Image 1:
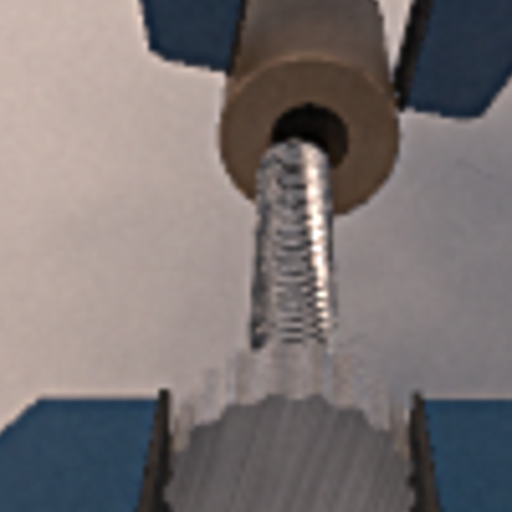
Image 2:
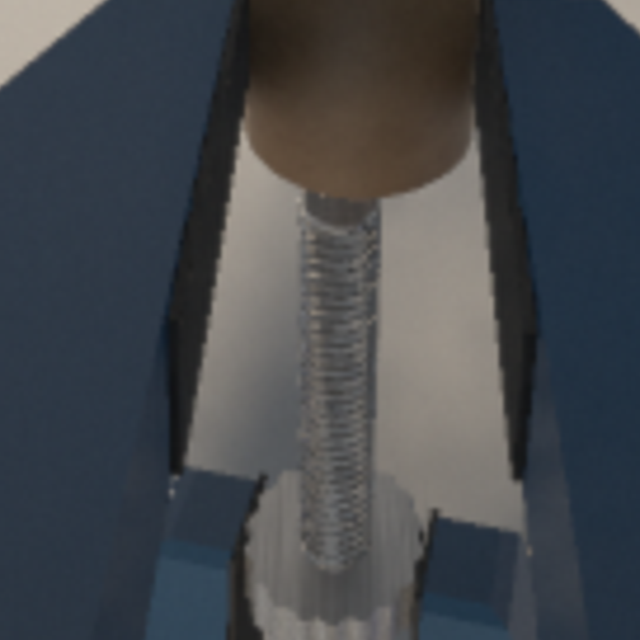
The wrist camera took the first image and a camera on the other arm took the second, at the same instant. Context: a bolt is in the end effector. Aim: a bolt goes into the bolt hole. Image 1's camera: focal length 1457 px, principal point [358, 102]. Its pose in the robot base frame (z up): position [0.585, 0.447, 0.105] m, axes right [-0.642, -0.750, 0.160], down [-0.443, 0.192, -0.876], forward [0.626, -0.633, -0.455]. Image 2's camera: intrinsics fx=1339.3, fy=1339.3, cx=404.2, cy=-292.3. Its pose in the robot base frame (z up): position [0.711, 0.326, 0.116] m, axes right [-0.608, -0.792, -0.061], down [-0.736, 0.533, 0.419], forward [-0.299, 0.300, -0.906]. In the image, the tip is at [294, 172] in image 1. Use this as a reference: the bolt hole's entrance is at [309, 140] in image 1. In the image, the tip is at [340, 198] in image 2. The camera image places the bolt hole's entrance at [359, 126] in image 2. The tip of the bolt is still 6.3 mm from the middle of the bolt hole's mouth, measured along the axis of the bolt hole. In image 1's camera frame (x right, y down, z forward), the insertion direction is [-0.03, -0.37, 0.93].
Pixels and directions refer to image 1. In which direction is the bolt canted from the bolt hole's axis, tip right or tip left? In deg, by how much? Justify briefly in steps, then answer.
Tip at [294, 172]
30 mm back along its center line: [291, 393]
If it were straight, that would be at [292, 372]
The difference has a component of 0.7 px left
At about 15.94 px/mm, that's 0.7 / 15.94 = 0.0 mm
Its rear end leans asin(0.0 / 30) = 0° that way
So: 0°

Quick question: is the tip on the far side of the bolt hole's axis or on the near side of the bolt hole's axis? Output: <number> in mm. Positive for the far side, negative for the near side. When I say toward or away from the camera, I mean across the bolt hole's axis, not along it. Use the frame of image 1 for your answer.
0.1
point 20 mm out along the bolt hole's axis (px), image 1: [310, 249]
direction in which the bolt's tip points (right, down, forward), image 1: [-0.03, -0.42, 0.91]
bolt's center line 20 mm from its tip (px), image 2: [337, 403]
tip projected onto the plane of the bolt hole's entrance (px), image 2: [342, 123]
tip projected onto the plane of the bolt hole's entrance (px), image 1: [295, 141]
